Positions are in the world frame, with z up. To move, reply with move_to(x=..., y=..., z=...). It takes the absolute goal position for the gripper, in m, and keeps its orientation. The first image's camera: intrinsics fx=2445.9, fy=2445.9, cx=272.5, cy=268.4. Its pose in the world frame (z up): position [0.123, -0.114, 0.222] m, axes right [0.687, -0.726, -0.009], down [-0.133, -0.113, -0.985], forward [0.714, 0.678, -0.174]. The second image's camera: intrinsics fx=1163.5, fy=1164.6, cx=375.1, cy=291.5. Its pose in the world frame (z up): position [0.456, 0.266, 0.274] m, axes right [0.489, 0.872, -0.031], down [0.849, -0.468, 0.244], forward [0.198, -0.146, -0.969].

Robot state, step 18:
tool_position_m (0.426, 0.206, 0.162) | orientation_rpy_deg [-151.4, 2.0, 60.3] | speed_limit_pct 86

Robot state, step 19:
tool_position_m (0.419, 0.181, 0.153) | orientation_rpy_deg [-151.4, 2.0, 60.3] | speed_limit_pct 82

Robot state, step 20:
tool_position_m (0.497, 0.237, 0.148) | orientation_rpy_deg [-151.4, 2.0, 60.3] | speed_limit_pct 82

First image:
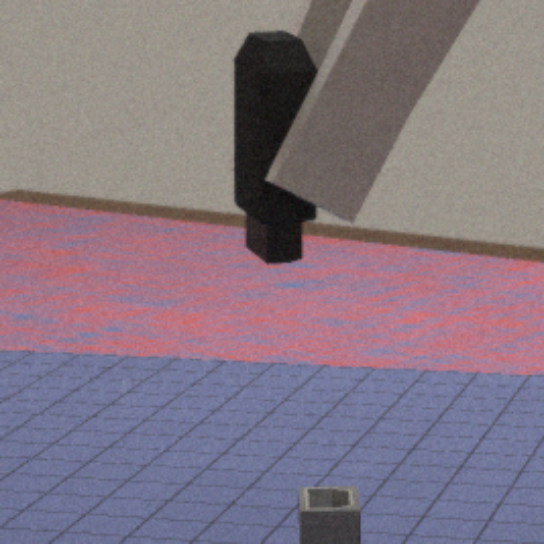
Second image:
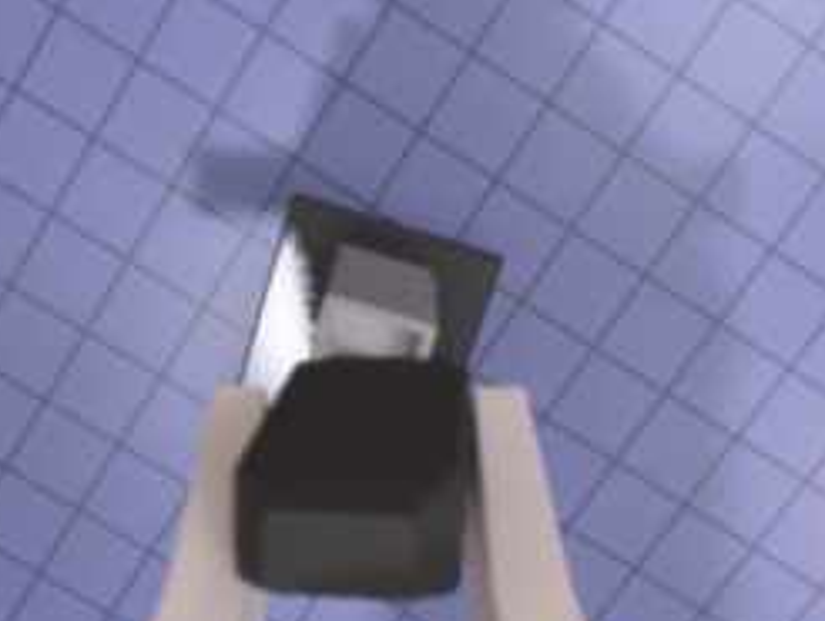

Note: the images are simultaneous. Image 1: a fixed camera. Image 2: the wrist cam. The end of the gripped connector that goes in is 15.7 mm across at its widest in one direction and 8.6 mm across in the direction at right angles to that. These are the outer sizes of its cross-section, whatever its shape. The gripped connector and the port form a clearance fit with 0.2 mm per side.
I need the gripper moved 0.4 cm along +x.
move_to(x=0.501, y=0.237, z=0.148)

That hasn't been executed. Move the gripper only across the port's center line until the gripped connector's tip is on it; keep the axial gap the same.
move_to(x=0.504, y=0.229, z=0.148)
